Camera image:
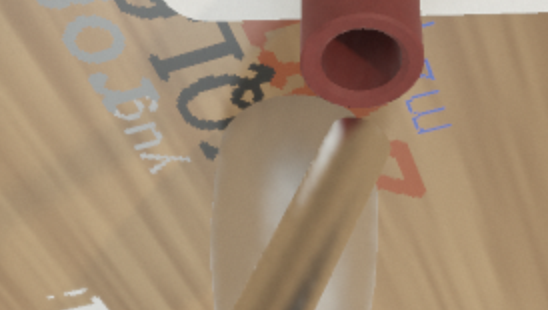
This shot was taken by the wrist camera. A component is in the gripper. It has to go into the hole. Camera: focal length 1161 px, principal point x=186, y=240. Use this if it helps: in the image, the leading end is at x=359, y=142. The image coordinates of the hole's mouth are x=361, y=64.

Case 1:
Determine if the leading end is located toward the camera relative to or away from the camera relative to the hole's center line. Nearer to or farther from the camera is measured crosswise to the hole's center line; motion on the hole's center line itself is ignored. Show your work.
Leading end at x=359, y=142, hole at x=361, y=64
Gap along the axis ≈ 7.6 mm
Pushed straight in, it lands at x=358, y=100
Its miss has a component of 35.1 px away from the camera
Scale that way ≈ 6.15 px/mm
Offset = 35.1 / 6.15 = 5.7 mm
=> Away
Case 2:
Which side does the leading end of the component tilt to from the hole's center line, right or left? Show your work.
Leading end at x=359, y=142
20 mm back along its center line: x=299, y=259
If it were straight, that would be at x=362, y=270
The difference has a component of 63.0 px left
At about 9.15 px/mm, that's 63.0 / 9.15 = 6.9 mm
Its rear end leans asin(6.9 / 20) = 20° that way, so its leading end points right
=> Right
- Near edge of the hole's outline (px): x=360, y=32
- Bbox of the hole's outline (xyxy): [321, 32, 402, 94]
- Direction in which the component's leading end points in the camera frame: [0.42, -0.70, 0.58]
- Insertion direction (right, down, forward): [0.08, -0.75, 0.65]
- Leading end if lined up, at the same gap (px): x=363, y=107
